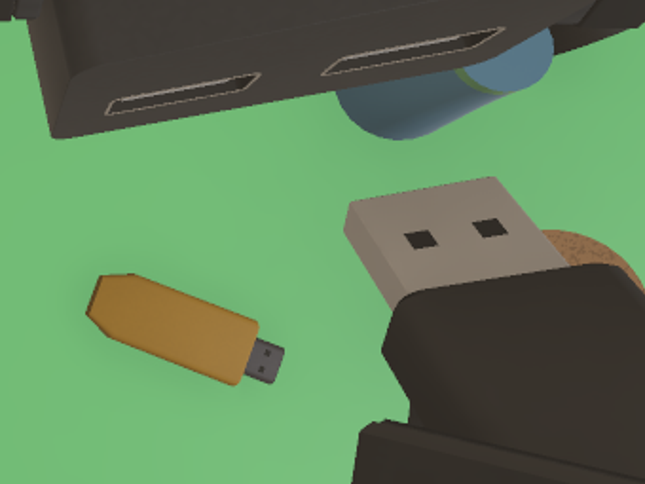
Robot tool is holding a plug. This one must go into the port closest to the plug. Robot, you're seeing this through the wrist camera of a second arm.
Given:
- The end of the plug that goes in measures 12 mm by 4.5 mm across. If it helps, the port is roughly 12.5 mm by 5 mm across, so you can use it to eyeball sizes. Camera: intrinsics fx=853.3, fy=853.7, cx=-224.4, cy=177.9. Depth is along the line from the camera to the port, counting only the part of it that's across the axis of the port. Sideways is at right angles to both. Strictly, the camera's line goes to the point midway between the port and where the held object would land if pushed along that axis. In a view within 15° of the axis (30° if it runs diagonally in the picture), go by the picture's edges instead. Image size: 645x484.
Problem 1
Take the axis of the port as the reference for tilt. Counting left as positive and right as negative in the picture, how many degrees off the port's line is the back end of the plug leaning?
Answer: -14°

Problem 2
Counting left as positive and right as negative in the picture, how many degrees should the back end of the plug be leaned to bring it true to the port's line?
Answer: 14°

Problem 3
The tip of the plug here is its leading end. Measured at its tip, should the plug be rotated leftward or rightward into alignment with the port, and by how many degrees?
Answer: Rightward, 14°

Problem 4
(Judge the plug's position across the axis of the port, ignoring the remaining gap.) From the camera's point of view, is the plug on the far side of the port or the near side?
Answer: The far side

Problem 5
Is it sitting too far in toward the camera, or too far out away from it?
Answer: Too far out away from it

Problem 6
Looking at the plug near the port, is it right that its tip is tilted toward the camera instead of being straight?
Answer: No

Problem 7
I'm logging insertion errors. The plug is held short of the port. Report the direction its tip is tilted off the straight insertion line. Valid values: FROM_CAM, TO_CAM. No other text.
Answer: FROM_CAM

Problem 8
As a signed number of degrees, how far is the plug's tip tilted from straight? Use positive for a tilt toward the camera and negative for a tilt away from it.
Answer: -30°

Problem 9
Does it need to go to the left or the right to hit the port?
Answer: right

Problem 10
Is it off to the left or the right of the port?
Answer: left

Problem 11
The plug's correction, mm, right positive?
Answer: 2.8 mm
